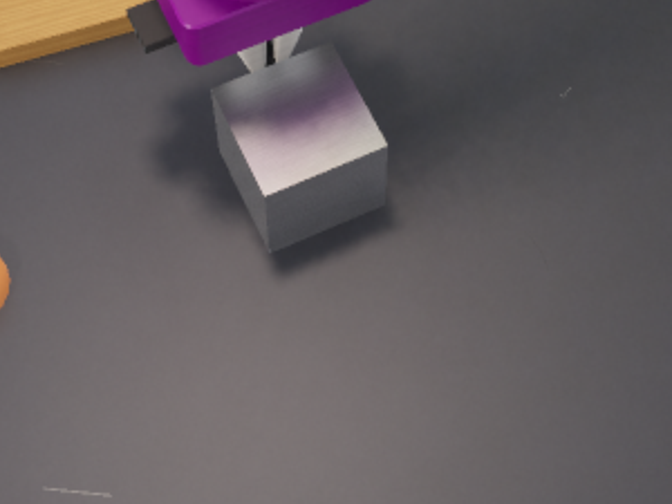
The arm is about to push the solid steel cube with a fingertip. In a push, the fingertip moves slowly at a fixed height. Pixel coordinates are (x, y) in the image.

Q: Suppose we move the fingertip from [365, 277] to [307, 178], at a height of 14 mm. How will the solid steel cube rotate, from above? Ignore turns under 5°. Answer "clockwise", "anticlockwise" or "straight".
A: straight
